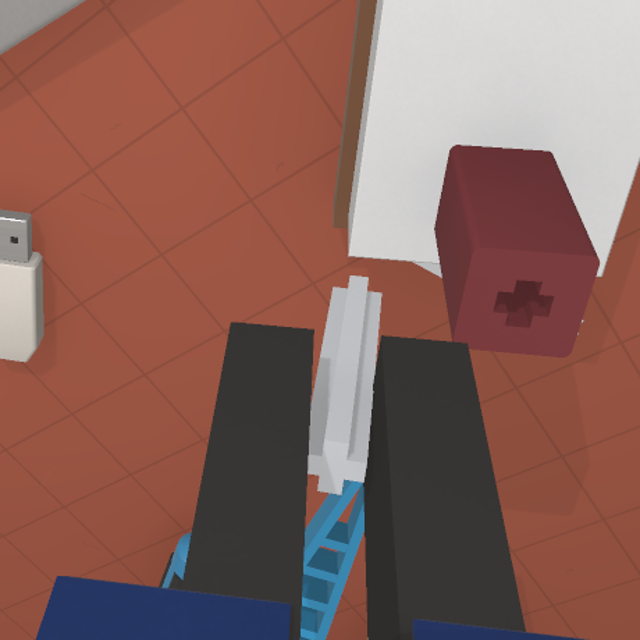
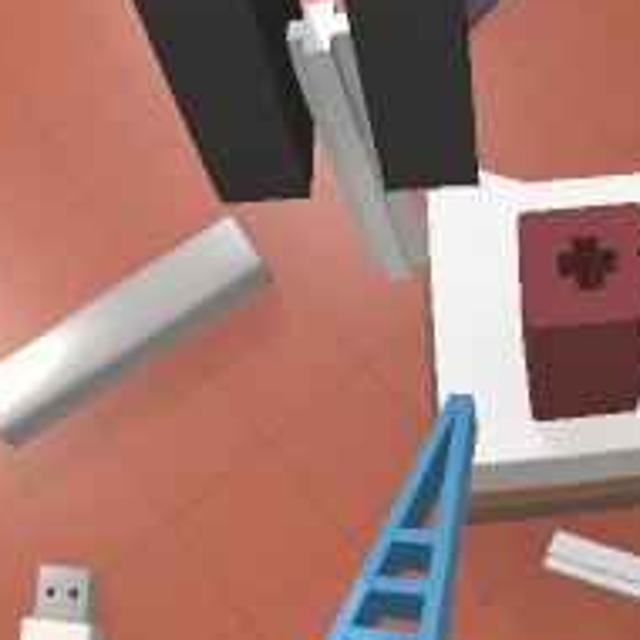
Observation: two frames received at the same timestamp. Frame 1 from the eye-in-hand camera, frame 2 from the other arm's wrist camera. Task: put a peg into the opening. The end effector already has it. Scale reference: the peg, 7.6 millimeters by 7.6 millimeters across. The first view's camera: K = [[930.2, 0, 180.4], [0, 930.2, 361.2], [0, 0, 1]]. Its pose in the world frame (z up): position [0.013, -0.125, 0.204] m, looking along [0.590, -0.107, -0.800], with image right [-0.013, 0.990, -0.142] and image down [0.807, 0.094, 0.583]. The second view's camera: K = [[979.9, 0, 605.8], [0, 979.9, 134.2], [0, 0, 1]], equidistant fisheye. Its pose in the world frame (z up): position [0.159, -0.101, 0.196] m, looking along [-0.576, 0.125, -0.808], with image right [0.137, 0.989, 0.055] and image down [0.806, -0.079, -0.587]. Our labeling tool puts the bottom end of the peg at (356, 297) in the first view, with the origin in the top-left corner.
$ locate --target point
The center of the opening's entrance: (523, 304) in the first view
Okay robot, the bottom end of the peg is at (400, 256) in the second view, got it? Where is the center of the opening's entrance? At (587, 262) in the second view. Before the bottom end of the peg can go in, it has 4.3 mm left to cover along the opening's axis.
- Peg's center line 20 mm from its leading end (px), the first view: (347, 361)
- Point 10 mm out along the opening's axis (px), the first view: (533, 339)
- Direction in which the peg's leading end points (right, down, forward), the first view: [0.22, -0.51, 0.83]
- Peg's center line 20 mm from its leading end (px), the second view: (368, 169)
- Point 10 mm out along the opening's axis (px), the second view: (590, 227)
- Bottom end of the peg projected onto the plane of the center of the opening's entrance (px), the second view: (403, 271)
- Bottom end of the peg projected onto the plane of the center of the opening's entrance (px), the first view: (356, 283)

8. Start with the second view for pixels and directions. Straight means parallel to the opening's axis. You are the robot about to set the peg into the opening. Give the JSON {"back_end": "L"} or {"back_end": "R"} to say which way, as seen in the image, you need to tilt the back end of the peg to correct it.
{"back_end": "R"}

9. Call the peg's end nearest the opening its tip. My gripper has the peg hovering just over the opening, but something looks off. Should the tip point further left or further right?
Further left.

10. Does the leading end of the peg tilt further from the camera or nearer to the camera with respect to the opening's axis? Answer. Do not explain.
Nearer

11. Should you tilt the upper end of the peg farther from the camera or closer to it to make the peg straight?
closer

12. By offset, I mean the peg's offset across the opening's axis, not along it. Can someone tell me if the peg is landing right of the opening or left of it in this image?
It's landing left of it.

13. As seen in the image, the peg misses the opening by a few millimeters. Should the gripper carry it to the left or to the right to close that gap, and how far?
To the right, 27 mm

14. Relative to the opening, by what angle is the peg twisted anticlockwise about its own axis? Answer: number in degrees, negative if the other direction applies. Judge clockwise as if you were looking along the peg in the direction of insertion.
0.0
